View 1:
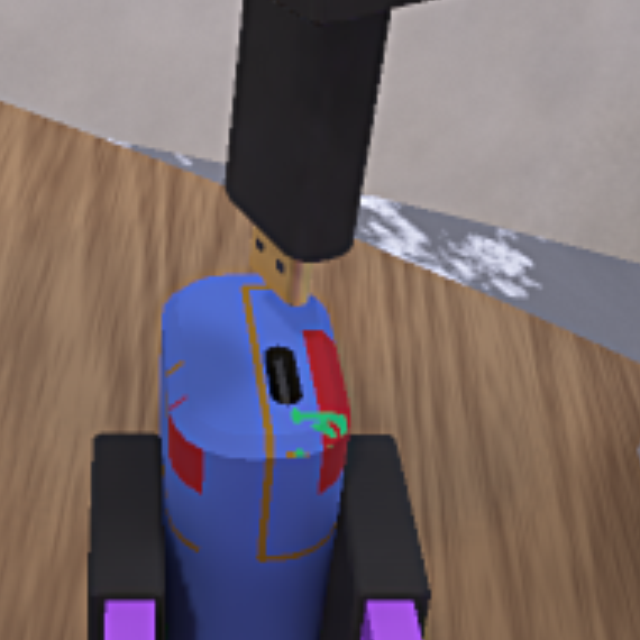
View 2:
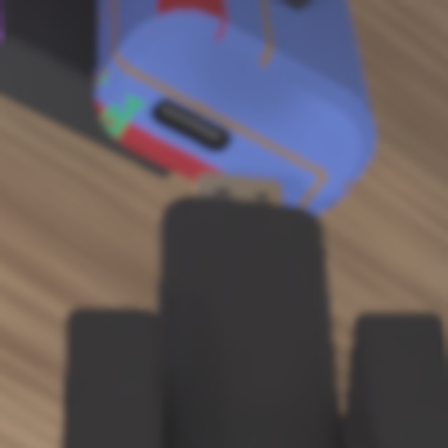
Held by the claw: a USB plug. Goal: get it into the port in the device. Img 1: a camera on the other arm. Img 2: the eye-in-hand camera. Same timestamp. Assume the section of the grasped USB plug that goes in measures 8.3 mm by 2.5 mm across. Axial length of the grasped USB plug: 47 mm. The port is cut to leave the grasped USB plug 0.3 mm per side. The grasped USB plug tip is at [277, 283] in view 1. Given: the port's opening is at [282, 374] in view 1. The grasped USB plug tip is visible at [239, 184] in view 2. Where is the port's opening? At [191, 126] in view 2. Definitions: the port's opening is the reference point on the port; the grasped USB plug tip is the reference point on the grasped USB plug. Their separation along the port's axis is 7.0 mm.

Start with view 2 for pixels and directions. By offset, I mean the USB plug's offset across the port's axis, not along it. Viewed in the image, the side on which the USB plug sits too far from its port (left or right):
Right

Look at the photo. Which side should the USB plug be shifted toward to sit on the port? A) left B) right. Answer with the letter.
A

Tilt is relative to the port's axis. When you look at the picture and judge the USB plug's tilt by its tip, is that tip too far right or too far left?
The tip is too far right.

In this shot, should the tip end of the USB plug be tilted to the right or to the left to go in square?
It should be tilted to the left.

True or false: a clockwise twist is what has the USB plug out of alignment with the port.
False

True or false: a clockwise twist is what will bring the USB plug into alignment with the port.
True

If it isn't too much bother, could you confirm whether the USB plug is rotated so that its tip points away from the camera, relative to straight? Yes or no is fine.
No

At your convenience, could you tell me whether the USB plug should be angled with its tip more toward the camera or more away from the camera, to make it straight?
Away

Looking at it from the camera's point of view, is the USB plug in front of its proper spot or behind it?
behind

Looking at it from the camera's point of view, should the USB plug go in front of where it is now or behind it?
front
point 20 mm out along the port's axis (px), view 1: [298, 191]
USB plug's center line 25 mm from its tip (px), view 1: [310, 39]
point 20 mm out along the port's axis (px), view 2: [197, 241]
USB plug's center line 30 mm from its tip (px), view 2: [247, 392]
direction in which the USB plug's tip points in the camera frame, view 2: [0.04, -0.67, 0.74]
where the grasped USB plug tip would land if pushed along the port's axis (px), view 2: [235, 146]
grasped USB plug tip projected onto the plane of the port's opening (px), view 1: [273, 342]

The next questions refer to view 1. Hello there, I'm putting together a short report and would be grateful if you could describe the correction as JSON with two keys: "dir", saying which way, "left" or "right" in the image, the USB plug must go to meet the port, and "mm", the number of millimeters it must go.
{"dir": "right", "mm": 1.2}

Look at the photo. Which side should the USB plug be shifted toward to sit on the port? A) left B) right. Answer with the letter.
B
